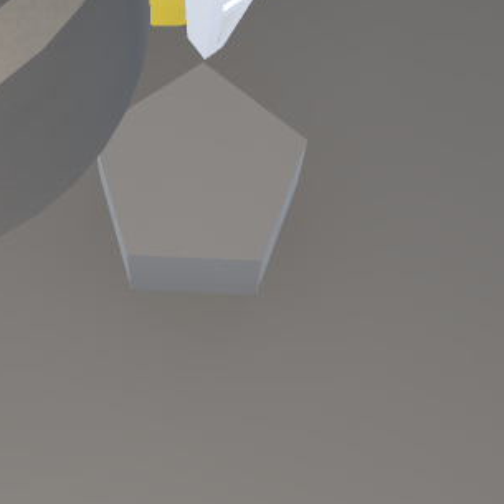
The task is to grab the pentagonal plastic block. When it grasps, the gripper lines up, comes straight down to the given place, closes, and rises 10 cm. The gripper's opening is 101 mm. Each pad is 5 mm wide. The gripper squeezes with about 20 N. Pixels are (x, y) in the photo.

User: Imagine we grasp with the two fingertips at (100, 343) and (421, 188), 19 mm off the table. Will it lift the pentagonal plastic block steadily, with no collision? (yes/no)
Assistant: no
